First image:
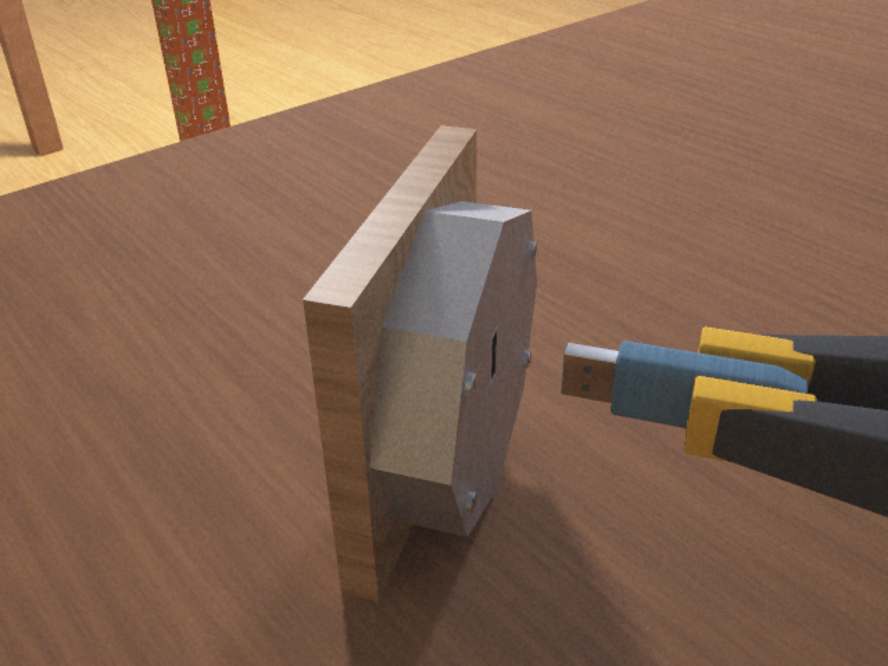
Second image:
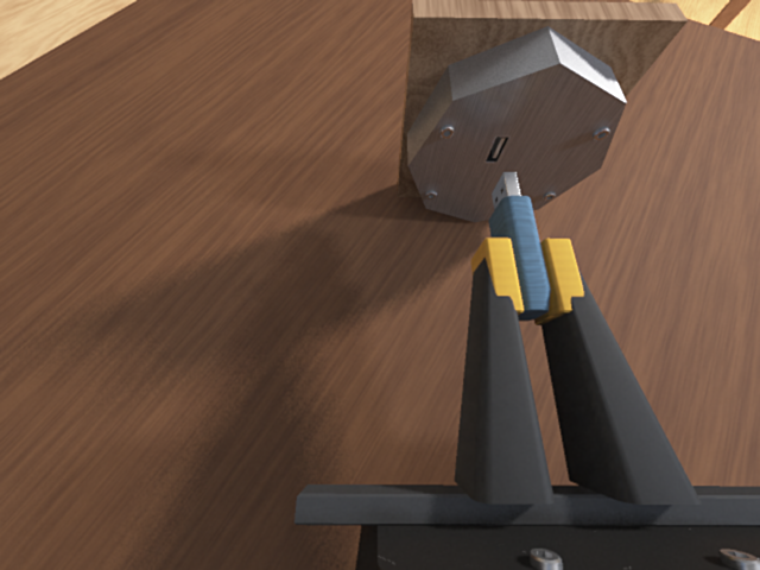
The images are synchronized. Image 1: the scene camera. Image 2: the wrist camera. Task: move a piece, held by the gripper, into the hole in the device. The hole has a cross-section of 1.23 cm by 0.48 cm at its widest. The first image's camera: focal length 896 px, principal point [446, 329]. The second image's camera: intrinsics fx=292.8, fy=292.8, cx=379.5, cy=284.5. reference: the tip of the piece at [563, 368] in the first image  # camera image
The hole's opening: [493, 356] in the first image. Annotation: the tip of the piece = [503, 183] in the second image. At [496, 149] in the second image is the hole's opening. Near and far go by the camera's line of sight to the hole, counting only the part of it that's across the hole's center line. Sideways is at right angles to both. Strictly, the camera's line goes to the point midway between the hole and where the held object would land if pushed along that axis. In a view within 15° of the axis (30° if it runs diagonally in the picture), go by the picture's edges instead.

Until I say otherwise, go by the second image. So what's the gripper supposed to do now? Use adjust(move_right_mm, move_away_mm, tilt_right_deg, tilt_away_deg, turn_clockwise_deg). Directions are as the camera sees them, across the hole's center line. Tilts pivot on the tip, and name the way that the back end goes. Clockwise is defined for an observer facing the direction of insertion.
adjust(-0.1, 0.0, 0, 0, 0)
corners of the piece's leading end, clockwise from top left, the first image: [567, 341], [564, 382], [560, 394], [563, 353]
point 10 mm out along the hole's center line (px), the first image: [535, 363]
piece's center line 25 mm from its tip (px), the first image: [674, 387]
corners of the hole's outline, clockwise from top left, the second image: [496, 136], [509, 136], [496, 161], [485, 161]
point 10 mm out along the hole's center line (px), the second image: [500, 169]
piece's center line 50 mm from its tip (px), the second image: [526, 311]
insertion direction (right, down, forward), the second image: [0.01, -0.93, 0.37]
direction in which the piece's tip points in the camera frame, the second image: [0.01, -0.93, 0.37]
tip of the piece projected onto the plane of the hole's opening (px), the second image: [496, 149]
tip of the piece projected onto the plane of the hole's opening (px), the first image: [493, 356]
